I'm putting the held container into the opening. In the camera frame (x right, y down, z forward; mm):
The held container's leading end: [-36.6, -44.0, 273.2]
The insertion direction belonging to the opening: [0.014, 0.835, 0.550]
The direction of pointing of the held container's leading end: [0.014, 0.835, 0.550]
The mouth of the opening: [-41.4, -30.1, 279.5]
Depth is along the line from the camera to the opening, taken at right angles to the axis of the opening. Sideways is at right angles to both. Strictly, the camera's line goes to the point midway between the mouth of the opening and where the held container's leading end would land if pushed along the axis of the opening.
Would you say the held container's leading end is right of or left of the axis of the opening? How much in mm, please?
5 mm right
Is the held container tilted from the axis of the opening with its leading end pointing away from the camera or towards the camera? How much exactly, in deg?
0.0°
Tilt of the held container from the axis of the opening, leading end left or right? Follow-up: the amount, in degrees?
0.0°
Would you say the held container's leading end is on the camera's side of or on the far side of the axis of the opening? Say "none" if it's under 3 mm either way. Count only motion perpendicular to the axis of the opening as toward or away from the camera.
none
